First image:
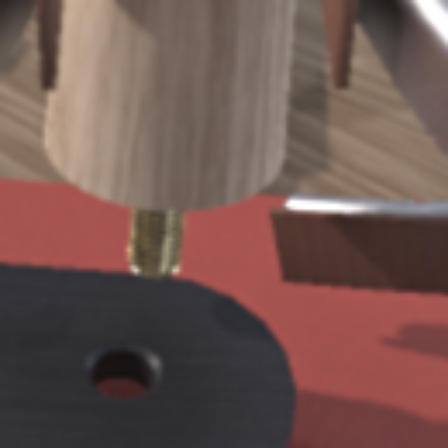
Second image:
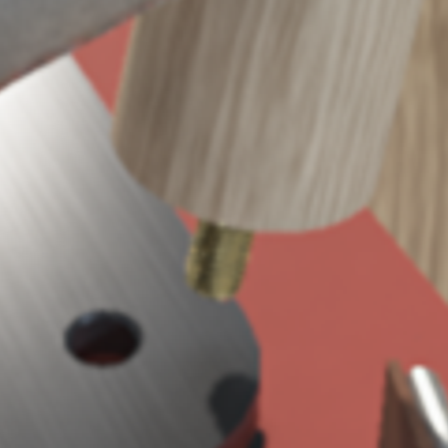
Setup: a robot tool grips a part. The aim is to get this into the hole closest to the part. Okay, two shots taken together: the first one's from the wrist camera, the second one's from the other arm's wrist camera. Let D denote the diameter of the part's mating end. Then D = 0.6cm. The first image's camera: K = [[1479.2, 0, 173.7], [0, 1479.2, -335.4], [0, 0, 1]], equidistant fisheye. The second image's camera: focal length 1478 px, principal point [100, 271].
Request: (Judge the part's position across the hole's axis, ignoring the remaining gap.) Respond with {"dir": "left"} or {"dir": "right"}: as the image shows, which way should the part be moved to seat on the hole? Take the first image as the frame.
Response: {"dir": "left"}
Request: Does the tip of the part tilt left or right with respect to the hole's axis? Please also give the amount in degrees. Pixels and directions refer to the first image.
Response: right, 1°
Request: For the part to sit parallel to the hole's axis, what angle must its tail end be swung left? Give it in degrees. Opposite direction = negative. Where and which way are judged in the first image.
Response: -1
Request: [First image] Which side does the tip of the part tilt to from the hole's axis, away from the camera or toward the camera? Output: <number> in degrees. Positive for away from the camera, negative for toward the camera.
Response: -10
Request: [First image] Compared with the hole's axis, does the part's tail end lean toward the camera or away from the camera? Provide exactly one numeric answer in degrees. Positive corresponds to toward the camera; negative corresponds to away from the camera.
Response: -10
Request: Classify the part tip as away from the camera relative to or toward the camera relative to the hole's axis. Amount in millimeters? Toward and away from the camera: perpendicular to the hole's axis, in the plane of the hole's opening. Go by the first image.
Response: away, 11 mm
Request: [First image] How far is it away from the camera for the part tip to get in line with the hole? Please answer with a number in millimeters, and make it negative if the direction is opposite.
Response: -11
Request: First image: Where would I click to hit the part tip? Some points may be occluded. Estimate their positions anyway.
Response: [154, 263]
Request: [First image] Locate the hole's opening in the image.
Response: [123, 370]
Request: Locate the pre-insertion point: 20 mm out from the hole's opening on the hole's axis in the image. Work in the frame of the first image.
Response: [134, 250]
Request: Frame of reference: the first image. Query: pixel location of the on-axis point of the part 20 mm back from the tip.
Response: [166, 115]
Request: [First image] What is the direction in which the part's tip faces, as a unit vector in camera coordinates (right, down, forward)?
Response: [-0.07, 0.97, 0.24]
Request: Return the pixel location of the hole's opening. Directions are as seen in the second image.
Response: [103, 338]
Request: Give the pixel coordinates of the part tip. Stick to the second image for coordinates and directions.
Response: [213, 282]
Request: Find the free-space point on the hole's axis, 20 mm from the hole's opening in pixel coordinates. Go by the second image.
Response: [97, 189]
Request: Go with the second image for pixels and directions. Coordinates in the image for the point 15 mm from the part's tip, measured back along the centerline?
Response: [241, 160]
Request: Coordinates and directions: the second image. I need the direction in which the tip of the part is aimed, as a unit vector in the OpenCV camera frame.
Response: [-0.13, 0.77, 0.62]
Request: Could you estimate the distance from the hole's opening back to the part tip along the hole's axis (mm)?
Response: 6 mm
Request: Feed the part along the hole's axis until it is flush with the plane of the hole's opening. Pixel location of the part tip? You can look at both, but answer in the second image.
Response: [211, 325]
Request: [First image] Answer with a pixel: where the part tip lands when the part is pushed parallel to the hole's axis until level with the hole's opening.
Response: [150, 298]
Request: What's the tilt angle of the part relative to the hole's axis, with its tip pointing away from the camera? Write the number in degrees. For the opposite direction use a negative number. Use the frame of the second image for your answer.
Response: -5
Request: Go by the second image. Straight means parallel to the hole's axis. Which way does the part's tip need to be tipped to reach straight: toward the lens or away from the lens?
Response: Away from the lens, by 5°.
